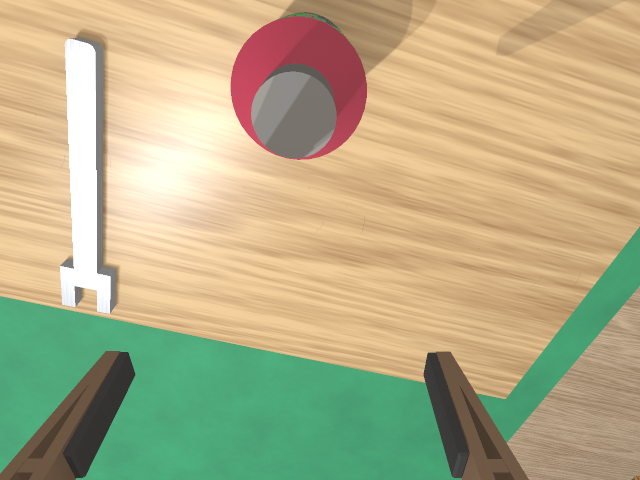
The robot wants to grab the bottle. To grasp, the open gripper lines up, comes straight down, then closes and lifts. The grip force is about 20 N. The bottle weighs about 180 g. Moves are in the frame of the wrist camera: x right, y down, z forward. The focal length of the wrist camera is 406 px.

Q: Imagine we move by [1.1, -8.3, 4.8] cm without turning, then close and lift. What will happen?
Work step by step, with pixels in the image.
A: Open fingertips: [220, 103] and [420, 104]
Their height above the table: 10.8 cm
Way in: clear.
The fingers overlap it by 2.2 cm from their tips.
Width at the pads: 2.9 cm
Once gripped, the pads press on it about 20° from head-on.
Weight: about 180 g
Center of mass: [302, 79], 0.0 cm horizontally from the middle of where it's gripped
The pads can hold that.
Answer: It's held firmly, and lifts cleanly.

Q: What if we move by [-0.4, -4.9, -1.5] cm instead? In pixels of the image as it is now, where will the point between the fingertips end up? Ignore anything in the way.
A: [255, 160]

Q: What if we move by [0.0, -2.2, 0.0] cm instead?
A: [279, 278]

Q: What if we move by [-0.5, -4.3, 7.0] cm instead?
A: [282, 214]

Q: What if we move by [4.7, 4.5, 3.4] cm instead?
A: [428, 465]

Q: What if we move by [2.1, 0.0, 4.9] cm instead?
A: [346, 323]

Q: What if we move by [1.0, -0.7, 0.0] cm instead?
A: [318, 335]
